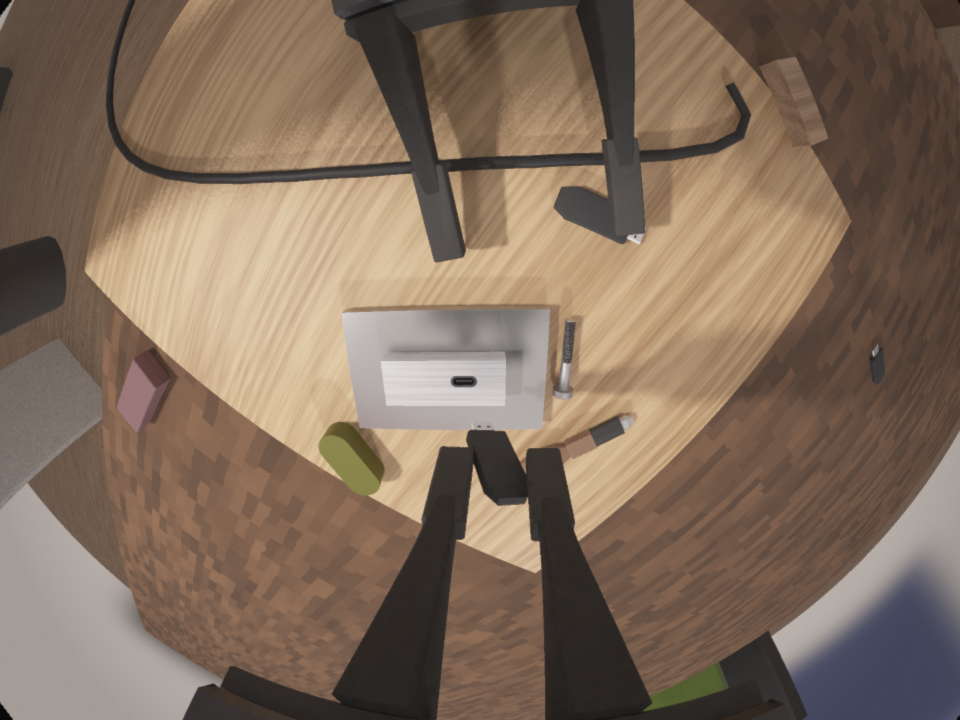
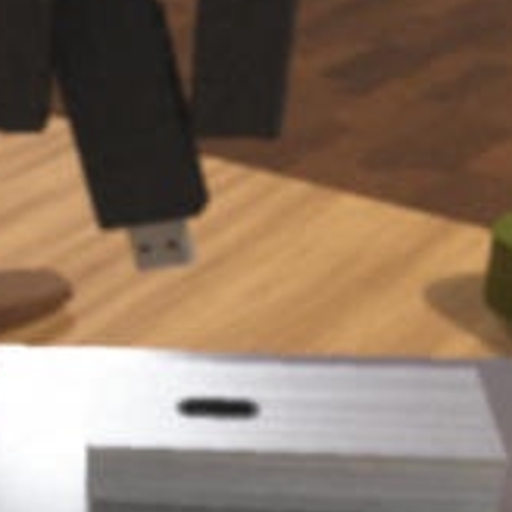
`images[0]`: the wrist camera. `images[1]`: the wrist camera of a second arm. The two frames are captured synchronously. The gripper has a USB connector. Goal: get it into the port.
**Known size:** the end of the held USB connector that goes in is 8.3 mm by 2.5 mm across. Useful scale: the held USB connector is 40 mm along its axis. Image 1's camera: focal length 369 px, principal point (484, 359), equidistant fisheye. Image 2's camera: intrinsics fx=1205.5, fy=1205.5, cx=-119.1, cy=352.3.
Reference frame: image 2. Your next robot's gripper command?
Swing the USB connector's rear end 14° to the right and 6° toward the viewer, pivoting on its tip. Turn it 13° anticlockwise, as seen from its rear end. Shift the USB connector 7 mm to the right and 10 mm toward the viewer. Then guide it straight in.

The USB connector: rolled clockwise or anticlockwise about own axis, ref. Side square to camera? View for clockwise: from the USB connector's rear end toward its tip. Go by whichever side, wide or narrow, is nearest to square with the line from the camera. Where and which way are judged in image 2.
Clockwise

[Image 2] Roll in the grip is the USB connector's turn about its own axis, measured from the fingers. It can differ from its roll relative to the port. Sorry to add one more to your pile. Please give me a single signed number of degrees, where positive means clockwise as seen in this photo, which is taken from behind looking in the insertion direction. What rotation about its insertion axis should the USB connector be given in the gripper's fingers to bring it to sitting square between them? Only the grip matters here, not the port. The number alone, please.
-14

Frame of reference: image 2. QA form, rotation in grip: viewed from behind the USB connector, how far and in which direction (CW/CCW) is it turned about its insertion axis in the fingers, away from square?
14° CW
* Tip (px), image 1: (481, 423)
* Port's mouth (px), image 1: (463, 381)
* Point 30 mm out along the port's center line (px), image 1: (459, 420)
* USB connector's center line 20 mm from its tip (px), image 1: (495, 459)
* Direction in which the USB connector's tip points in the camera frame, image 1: [-0.25, -0.46, 0.85]
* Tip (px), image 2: (166, 265)
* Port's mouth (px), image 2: (217, 408)
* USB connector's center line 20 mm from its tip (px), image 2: (130, 125)
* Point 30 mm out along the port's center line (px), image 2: (225, 203)
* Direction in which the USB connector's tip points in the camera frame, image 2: [0.32, 0.88, 0.35]
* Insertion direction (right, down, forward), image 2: [0.11, 0.85, 0.51]
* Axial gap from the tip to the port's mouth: 16 mm
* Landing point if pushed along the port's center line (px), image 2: (165, 367)
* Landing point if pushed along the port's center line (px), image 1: (481, 403)

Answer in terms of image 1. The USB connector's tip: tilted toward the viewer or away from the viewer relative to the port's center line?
Toward

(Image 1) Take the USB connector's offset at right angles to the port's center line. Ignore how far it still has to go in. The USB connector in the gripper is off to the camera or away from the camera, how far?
Away from the camera, 10 mm.
